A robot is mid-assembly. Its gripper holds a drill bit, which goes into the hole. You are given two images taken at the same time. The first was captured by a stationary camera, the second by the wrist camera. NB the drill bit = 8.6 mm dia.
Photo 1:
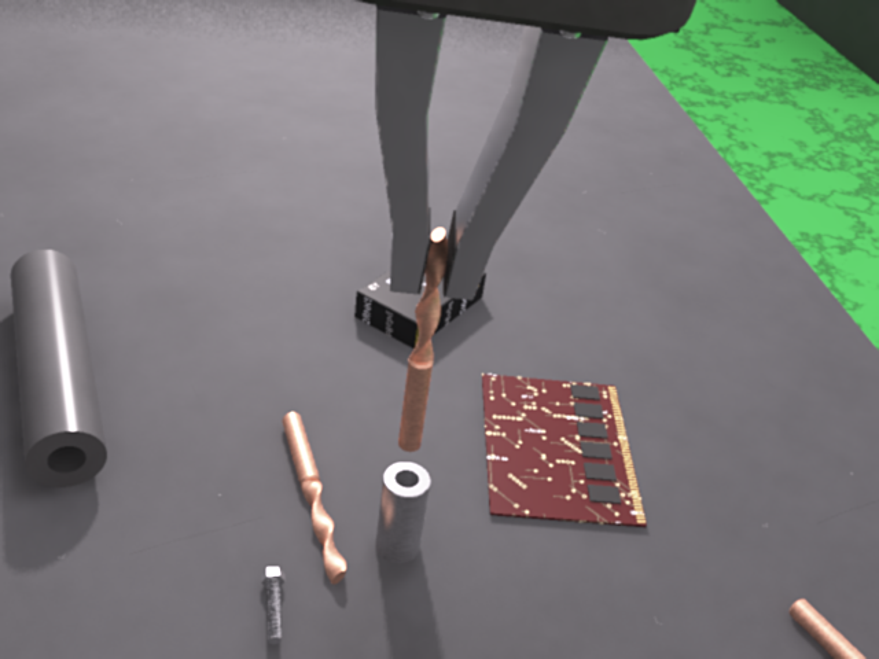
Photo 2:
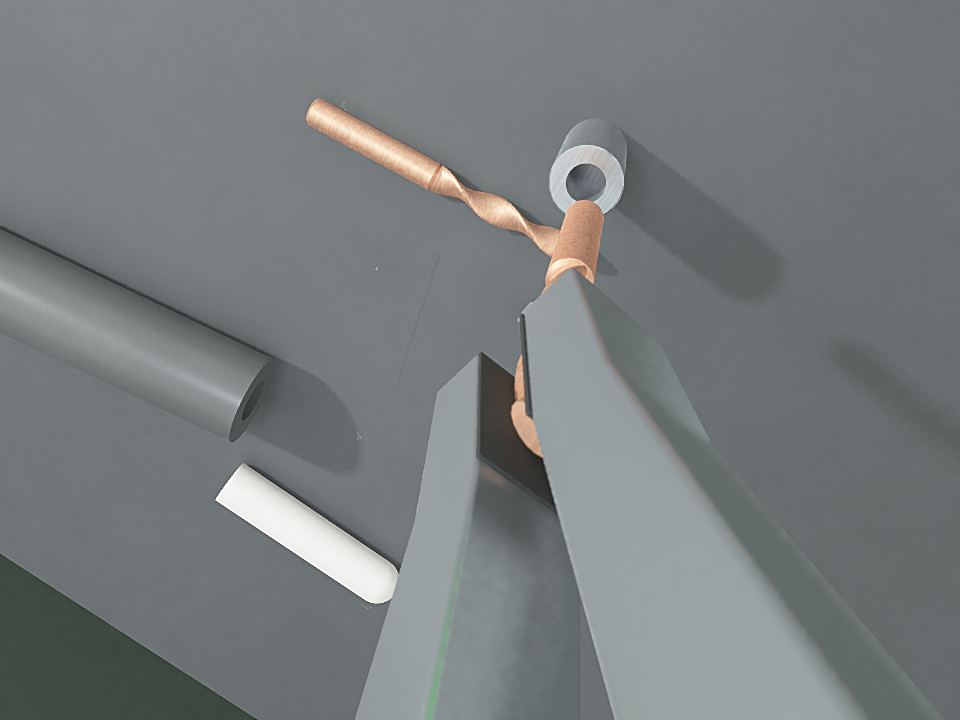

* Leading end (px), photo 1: (409, 445)
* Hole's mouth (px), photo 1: (407, 478)
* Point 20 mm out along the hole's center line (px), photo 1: (412, 441)
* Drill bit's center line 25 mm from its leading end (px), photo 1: (416, 395)
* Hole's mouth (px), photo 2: (585, 183)
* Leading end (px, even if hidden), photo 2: (584, 217)
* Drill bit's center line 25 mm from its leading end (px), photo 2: (576, 252)
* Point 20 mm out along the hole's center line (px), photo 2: (580, 204)
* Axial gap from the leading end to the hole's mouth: 20.6 mm
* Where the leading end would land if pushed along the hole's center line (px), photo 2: (590, 195)
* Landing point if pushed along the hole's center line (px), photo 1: (403, 483)
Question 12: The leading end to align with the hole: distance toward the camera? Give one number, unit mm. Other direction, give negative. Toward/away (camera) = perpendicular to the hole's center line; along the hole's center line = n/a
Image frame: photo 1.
-2.9
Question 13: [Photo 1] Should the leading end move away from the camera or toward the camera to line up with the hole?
Away
